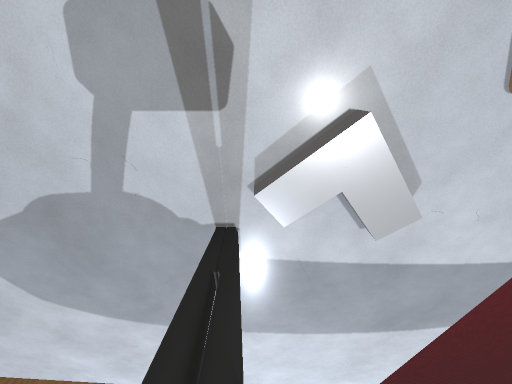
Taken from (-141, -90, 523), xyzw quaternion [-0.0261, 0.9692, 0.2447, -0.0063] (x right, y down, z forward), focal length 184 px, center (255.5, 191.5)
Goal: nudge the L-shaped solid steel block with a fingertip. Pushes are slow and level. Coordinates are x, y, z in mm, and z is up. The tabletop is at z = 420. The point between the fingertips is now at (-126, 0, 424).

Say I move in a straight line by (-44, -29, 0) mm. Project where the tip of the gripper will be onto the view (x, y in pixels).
(296, 203)

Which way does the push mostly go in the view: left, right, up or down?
right

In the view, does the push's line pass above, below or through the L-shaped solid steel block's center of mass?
Through it

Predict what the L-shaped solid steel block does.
It slides along with almost no turn.
